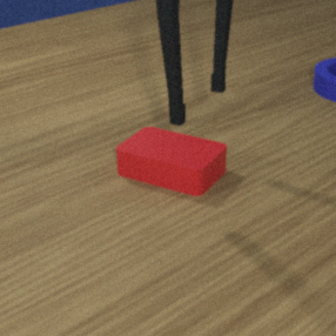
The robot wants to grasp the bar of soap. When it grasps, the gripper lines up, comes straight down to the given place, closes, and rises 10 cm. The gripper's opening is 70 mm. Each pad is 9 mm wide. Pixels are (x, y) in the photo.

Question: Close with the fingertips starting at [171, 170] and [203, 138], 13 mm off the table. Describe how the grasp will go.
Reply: A finger hits the bar of soap on the way in.
